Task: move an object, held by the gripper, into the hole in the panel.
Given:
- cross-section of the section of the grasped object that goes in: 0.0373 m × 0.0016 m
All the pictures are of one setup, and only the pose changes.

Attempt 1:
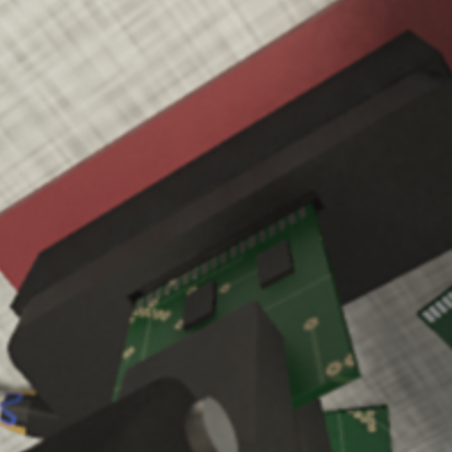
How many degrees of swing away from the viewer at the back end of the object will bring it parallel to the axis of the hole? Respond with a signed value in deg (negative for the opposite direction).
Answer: 0
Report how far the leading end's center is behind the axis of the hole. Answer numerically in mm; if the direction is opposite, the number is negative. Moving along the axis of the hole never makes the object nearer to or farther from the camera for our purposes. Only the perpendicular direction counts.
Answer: 0.0

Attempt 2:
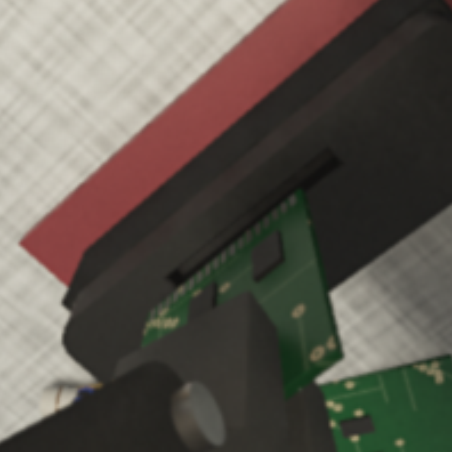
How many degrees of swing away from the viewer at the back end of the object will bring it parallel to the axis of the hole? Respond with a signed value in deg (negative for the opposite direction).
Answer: 1
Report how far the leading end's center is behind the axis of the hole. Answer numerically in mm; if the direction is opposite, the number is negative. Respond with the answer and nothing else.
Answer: 4.1

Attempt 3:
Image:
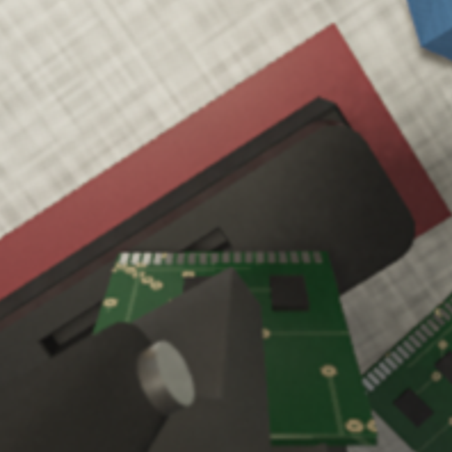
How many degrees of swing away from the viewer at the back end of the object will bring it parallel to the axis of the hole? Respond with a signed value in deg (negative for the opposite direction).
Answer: -12
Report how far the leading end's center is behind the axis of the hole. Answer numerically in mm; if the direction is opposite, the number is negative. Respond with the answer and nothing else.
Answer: -10.7

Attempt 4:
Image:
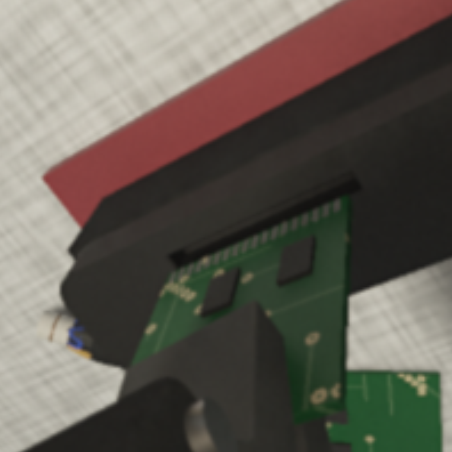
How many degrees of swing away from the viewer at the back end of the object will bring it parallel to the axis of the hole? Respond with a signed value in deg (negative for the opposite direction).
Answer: 0
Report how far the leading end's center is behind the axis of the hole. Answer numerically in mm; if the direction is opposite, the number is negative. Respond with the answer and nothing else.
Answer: -0.1
